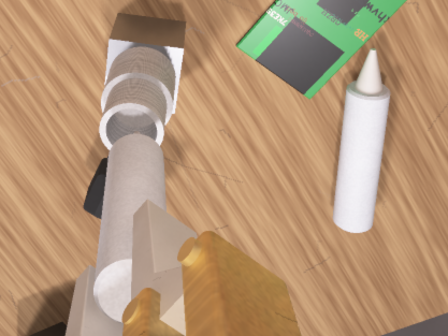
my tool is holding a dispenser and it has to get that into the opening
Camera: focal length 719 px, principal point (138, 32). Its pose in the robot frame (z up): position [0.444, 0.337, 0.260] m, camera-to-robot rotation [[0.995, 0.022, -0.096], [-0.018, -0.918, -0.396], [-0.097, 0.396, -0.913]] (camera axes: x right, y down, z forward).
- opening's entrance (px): (131, 131)
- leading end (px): (136, 134)
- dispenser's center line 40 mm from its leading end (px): (134, 198)
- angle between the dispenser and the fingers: 0°
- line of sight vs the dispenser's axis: 25°
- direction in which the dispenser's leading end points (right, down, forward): [0.01, -0.29, 0.96]
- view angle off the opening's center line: 32°
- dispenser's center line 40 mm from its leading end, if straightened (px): (121, 213)

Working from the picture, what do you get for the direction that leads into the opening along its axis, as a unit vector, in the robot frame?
[0.00, 0.00, -1.00]

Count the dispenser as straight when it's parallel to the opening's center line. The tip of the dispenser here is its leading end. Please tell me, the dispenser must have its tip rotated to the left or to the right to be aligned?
To the right.

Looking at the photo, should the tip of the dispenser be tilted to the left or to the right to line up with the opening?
To the right.

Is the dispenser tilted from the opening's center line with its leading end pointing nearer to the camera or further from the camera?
further

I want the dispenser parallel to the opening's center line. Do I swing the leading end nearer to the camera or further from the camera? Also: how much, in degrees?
nearer, 7°

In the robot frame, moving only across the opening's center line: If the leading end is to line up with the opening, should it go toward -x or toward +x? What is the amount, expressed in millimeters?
-x, 2.0 mm

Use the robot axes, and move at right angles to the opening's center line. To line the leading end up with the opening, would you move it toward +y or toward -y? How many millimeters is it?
-y, 0.7 mm

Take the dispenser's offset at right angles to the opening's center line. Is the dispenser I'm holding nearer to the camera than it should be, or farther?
It's nearer than it should be.

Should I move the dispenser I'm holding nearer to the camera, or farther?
I should move it farther.

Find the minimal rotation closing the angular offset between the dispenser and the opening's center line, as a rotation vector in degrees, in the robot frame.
[7, -5, 0]

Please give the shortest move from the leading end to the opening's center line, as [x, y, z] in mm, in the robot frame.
[-2.0, -0.7, 0.0]
